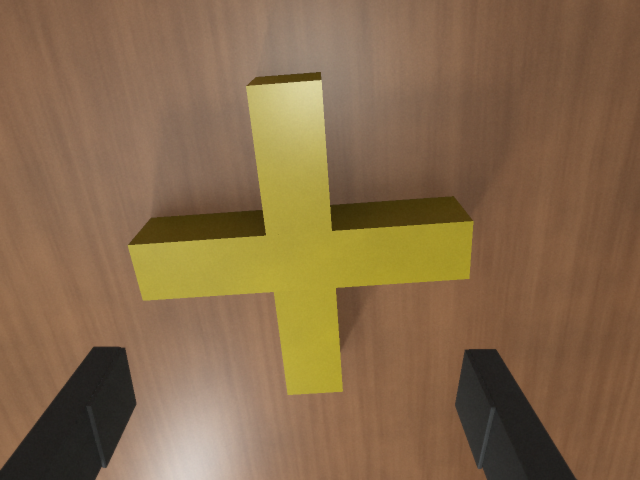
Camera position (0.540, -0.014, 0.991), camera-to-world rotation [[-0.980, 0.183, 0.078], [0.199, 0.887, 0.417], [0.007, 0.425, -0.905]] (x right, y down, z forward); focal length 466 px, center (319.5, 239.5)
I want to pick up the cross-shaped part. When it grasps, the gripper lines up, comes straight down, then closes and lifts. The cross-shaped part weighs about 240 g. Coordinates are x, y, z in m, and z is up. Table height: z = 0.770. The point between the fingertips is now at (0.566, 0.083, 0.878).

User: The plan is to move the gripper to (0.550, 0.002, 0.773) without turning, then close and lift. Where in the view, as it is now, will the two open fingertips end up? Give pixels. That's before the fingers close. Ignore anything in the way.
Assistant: (183, 65) and (415, 68)

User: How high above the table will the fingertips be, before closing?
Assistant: 0.003 m

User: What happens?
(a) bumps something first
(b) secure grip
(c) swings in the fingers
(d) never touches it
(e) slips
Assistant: b

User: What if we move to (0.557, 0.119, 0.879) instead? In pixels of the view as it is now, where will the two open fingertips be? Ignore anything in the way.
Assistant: (193, 456) and (494, 457)

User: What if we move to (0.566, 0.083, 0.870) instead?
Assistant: (140, 359) and (452, 361)

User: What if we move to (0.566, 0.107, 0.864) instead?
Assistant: (171, 400) and (453, 402)

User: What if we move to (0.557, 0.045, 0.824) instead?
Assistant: (167, 198) and (436, 200)

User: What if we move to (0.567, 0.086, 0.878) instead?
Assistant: (134, 385) and (458, 387)

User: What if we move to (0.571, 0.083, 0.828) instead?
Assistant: (164, 293) and (414, 295)
